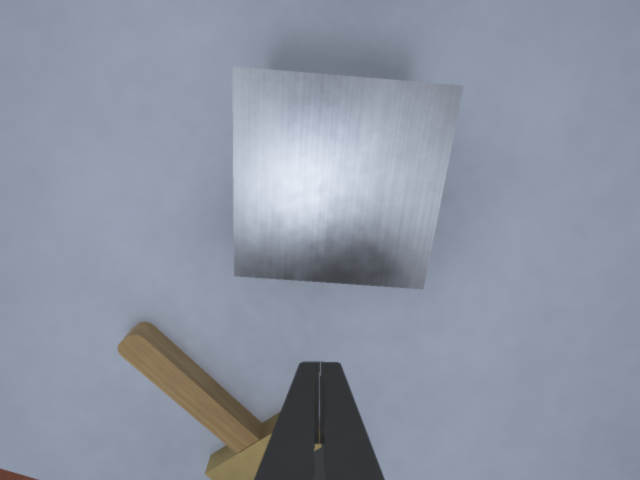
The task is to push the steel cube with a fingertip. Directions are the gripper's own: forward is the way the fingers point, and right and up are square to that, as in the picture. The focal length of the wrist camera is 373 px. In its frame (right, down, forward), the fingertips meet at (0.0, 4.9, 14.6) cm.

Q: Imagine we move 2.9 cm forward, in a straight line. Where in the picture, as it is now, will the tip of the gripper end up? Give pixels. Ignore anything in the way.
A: (320, 323)

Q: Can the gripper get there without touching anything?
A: Yes.
